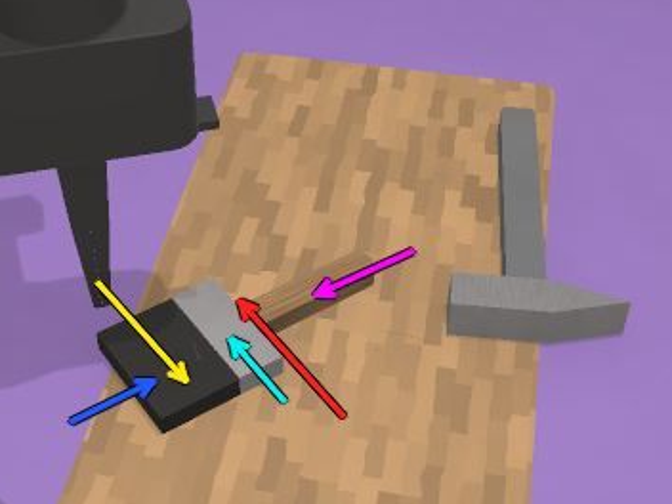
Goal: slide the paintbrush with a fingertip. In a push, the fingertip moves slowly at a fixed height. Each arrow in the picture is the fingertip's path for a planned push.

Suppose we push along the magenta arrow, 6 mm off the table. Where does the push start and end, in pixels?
From (411, 251) to (317, 294)

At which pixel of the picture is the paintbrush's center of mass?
(227, 334)

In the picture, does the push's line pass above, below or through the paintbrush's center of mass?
Through it

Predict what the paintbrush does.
It slides along with almost no turn.
